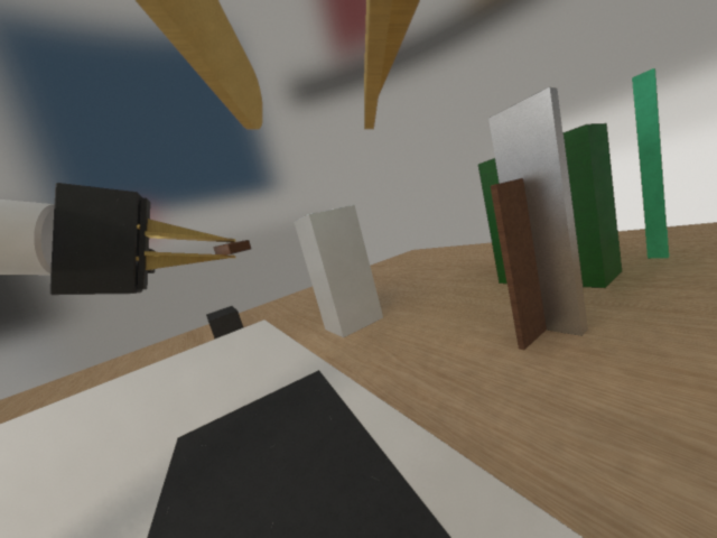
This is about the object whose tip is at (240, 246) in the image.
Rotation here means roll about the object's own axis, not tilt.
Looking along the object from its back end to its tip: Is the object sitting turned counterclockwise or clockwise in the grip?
Clockwise
